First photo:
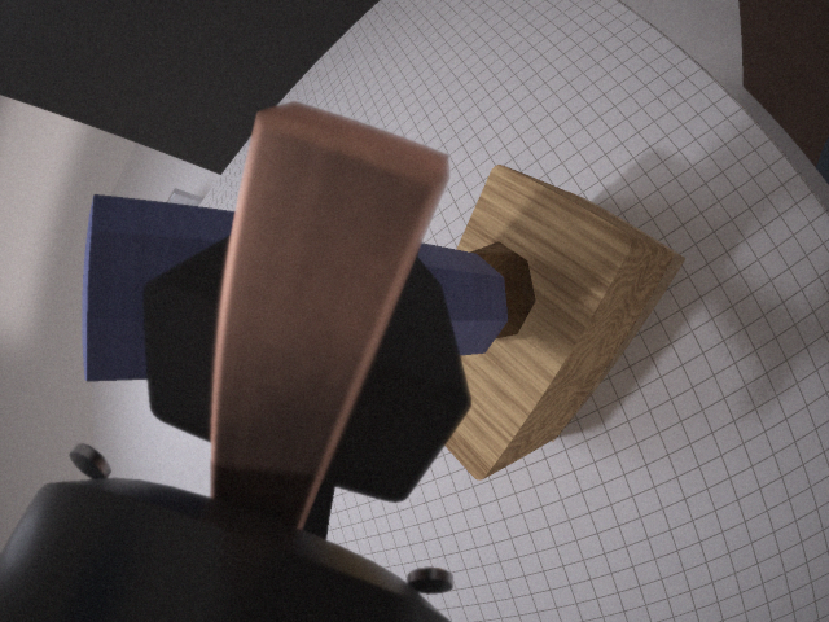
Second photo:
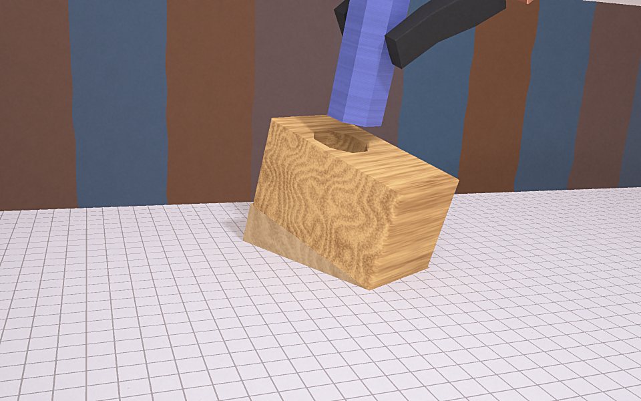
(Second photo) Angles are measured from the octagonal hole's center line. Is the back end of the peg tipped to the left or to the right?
left
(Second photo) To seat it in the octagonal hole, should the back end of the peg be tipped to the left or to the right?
right
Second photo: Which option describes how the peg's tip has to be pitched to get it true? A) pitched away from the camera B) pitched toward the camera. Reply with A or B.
A
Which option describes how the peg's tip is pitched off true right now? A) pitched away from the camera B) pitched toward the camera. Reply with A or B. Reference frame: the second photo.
B
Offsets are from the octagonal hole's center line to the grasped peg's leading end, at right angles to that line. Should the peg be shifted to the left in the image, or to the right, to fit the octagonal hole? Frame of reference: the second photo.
It should be shifted to the left.
